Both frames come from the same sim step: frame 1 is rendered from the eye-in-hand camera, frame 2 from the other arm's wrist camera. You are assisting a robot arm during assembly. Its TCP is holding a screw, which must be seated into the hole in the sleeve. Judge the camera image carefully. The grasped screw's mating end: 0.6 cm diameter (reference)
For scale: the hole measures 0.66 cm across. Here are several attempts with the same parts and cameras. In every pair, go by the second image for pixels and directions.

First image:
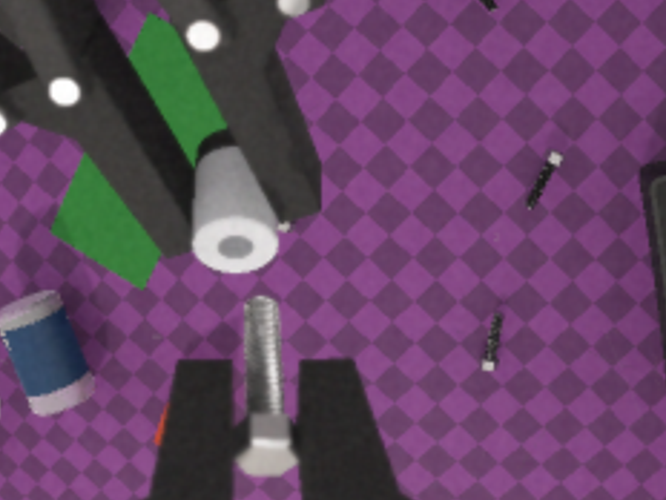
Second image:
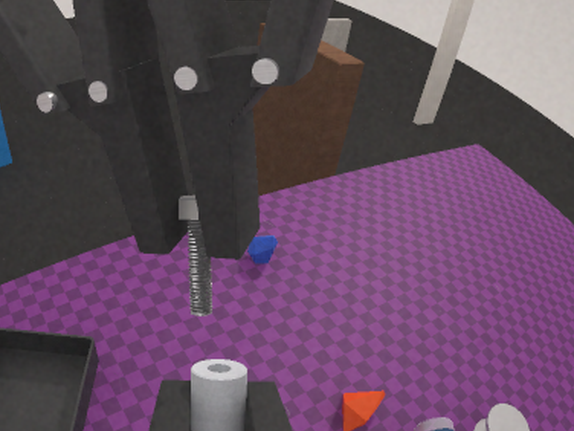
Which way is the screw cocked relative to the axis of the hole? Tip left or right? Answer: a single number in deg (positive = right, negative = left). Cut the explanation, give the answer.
2

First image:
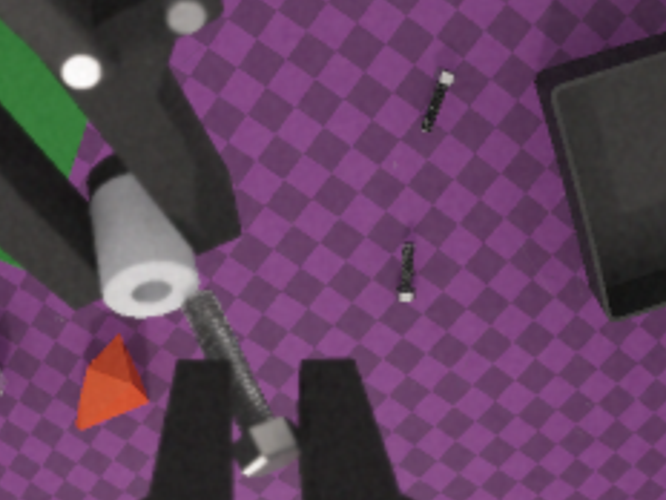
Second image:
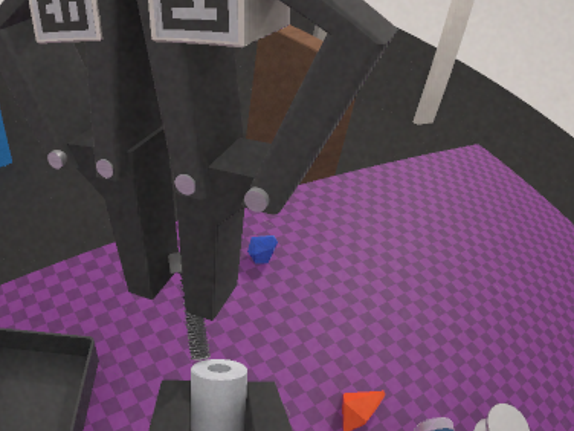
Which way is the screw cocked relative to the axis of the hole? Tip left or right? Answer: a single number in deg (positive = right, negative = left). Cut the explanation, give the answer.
9

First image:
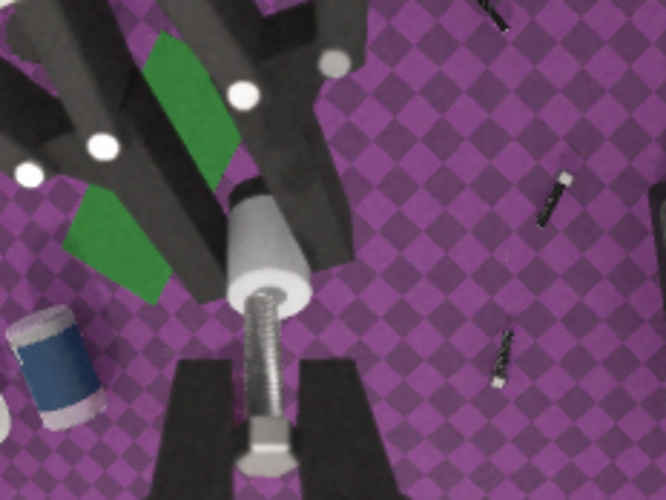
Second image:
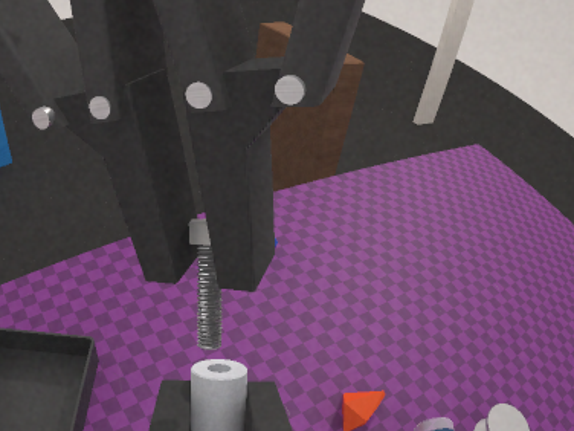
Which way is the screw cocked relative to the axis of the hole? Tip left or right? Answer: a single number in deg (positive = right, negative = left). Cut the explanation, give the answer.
1

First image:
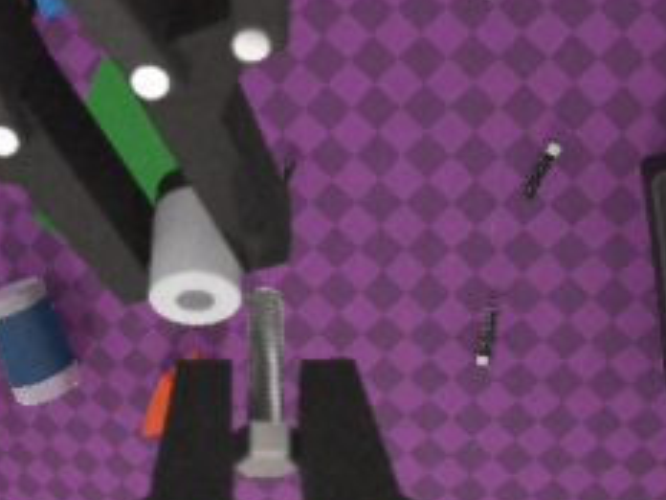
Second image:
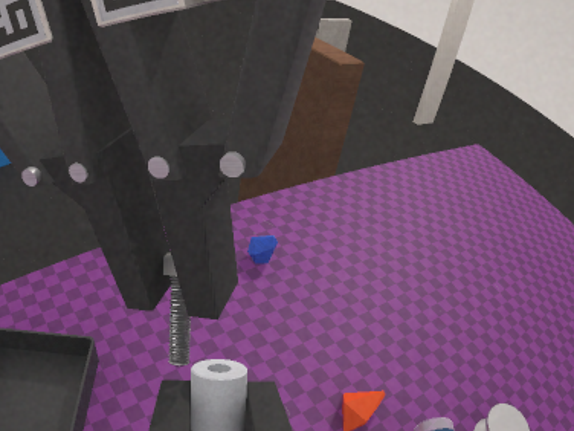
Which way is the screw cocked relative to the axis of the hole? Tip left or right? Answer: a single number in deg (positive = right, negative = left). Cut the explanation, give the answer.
-2

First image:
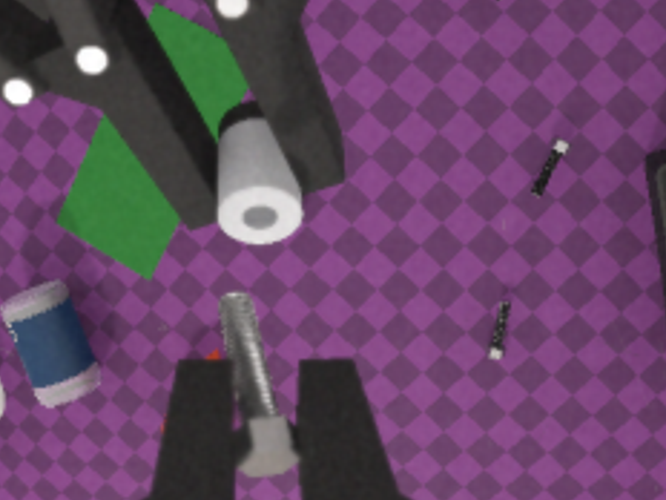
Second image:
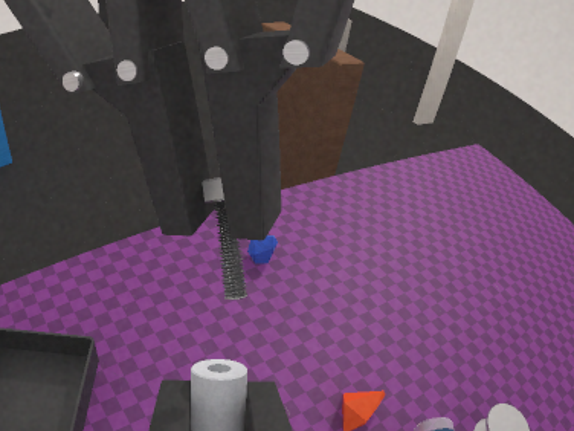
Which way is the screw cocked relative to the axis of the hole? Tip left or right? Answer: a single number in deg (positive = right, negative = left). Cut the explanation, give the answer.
9
